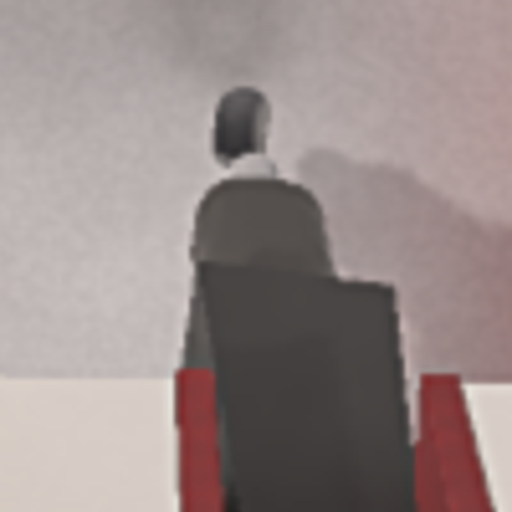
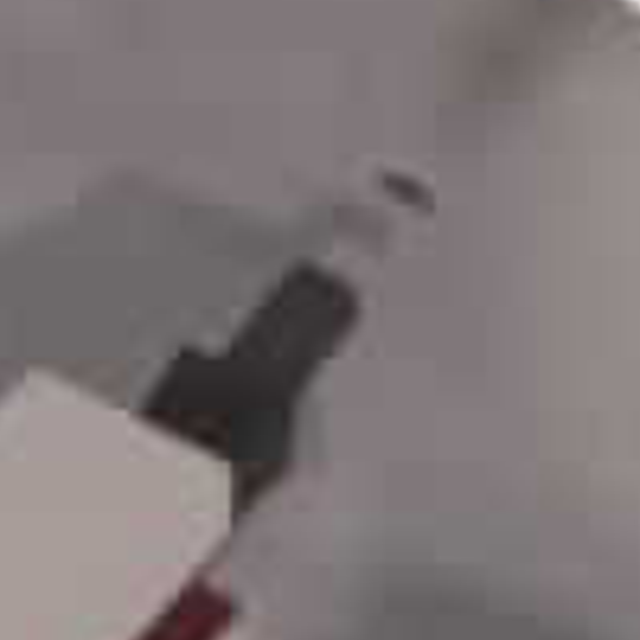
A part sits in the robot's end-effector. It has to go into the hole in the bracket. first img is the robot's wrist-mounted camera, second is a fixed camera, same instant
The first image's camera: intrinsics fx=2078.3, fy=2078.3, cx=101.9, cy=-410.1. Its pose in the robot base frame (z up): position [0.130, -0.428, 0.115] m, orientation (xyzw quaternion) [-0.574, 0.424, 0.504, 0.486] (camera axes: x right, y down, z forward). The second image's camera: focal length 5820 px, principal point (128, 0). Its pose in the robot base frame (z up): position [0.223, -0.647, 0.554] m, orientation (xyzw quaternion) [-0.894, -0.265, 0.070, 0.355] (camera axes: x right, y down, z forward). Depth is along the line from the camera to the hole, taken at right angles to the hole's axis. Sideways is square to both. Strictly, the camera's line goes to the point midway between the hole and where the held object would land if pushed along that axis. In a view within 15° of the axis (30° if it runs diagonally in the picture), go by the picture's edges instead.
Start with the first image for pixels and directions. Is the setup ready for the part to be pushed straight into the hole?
Yes. It's lined up and straight, so slide it straight in.
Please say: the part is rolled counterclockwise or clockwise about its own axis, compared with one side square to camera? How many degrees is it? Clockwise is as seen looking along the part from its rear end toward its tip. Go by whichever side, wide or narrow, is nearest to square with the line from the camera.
16° clockwise
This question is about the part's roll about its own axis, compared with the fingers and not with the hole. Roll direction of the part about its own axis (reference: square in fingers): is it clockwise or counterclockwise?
Clockwise
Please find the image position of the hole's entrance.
(241, 129)
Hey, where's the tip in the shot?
(250, 193)
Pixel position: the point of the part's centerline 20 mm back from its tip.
(273, 344)
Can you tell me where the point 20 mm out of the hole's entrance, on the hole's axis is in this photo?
(260, 260)
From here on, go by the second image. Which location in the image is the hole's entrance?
(405, 192)
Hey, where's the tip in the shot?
(355, 255)
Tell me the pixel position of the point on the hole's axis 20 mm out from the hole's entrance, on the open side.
(307, 316)
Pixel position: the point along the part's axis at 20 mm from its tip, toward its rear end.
(256, 381)
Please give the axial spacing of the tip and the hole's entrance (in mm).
10.3
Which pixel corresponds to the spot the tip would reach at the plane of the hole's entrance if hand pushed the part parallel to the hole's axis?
(404, 192)
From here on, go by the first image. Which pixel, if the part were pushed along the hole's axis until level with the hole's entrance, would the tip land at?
(241, 130)
